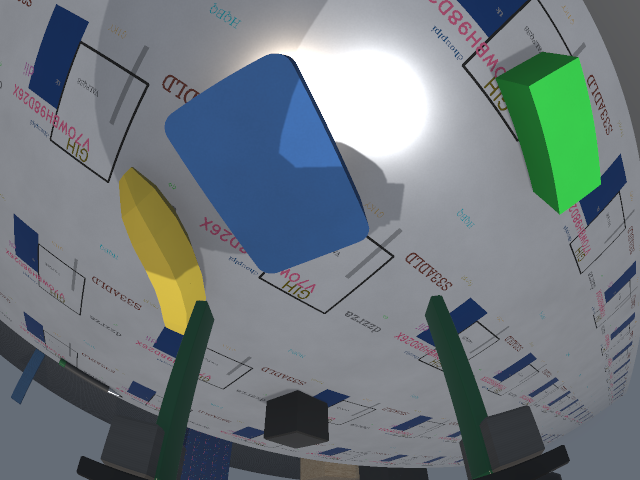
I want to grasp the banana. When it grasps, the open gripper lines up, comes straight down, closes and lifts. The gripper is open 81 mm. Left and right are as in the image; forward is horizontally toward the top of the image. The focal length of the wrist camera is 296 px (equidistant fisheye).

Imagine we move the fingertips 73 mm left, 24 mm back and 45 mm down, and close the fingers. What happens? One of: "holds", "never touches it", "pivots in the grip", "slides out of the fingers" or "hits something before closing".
holds

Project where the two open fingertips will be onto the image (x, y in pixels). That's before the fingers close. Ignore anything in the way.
(131, 273) and (257, 275)

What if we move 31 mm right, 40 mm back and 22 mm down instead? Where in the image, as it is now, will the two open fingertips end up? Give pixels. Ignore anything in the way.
(299, 329) and (449, 320)

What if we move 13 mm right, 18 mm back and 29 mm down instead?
(261, 290) and (426, 285)

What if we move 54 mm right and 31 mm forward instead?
(364, 240) and (562, 236)

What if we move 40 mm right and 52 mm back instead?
(318, 378) and (469, 363)

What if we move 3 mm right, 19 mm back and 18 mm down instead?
(236, 307) and (412, 302)

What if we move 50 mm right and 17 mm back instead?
(344, 337) and (512, 320)

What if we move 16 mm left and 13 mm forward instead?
(164, 280) and (392, 278)

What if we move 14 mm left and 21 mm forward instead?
(162, 265) and (402, 261)
